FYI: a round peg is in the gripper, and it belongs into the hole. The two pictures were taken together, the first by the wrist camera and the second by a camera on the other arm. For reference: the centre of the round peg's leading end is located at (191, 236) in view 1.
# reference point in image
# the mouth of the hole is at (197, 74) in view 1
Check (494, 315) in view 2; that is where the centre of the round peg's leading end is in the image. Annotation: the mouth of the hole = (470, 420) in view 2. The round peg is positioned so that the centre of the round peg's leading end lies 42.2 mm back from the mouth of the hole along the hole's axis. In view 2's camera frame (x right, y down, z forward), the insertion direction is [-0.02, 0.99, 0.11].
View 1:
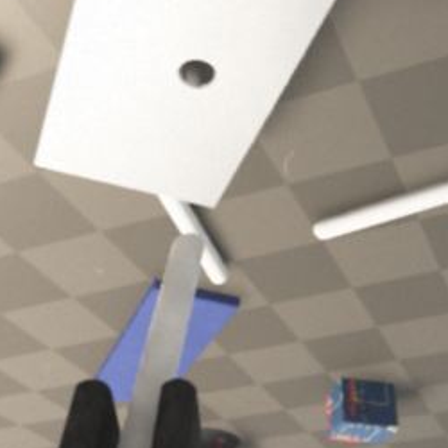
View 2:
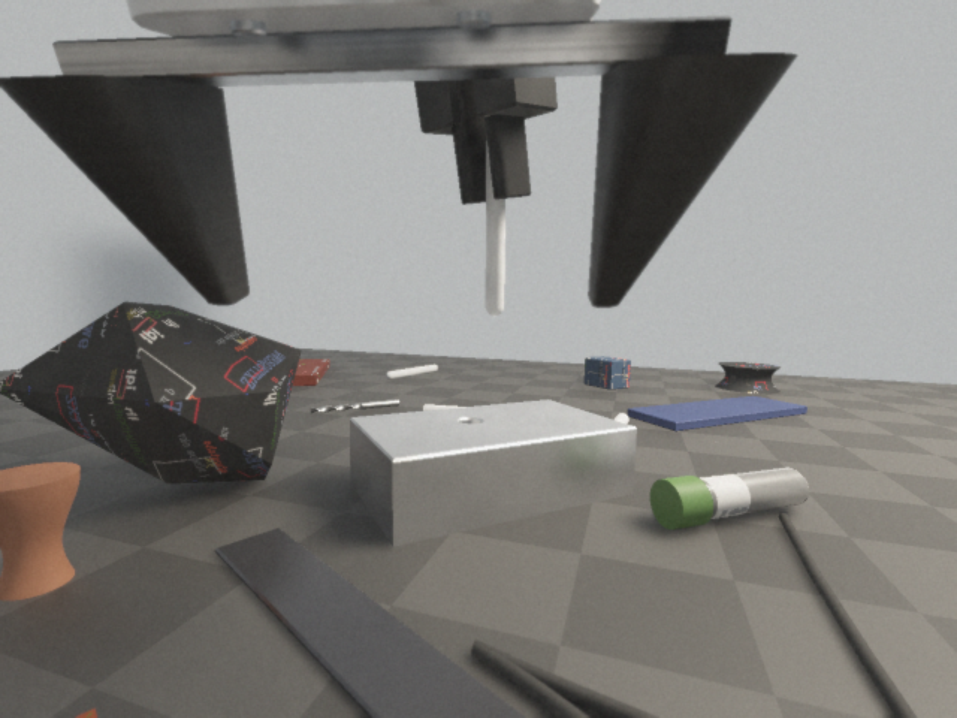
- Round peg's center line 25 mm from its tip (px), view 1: (170, 321)
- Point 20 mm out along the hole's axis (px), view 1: (190, 128)
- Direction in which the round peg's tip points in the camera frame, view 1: [0.08, -0.65, 0.76]
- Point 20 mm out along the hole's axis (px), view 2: (471, 371)
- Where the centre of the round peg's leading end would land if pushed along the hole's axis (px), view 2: (492, 414)
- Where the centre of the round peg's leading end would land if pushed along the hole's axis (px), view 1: (204, 113)

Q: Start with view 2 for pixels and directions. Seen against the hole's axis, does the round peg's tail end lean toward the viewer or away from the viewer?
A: Toward

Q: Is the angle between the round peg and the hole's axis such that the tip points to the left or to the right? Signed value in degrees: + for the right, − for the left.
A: +1

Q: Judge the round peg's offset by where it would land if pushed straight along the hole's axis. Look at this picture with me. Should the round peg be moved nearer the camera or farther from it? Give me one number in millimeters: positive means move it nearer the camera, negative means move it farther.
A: +12.0 mm

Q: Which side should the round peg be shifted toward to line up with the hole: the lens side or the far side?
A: the lens side

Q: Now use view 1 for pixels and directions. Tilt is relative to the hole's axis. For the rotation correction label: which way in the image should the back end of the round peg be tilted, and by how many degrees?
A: Right, 6°

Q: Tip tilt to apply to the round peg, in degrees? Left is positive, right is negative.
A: +6°

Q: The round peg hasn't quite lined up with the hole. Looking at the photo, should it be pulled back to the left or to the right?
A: It should be pulled back to the left.
